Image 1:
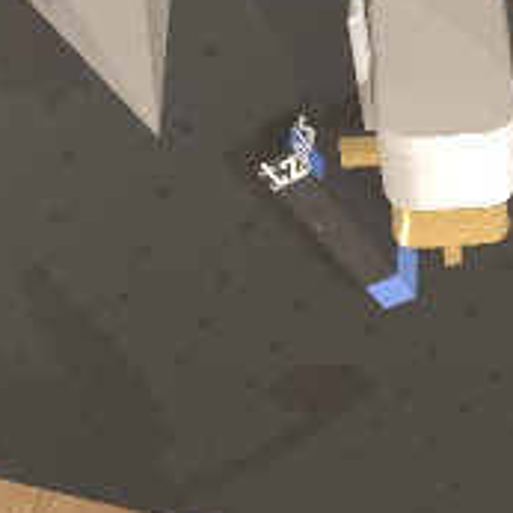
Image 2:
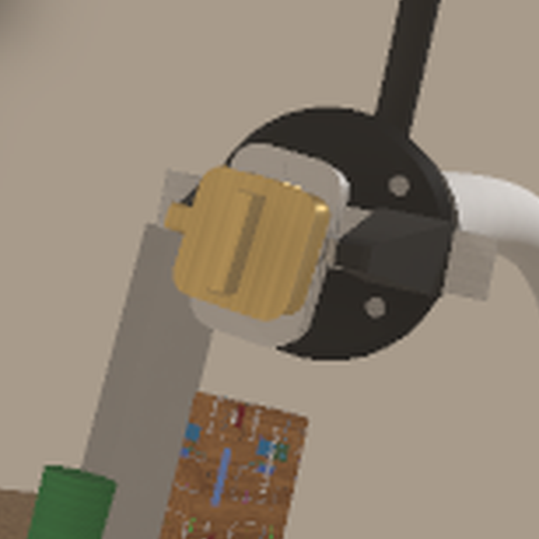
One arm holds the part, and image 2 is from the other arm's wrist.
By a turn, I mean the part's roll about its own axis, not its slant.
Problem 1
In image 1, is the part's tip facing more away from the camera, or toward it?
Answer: away
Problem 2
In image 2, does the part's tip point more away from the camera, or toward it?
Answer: toward
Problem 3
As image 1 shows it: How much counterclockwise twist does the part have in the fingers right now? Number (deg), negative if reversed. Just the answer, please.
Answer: +6
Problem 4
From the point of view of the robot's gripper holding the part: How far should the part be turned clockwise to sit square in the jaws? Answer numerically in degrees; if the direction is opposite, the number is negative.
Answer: +6
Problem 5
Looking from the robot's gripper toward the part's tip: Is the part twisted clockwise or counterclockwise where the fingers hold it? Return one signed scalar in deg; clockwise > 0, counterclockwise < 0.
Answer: -6
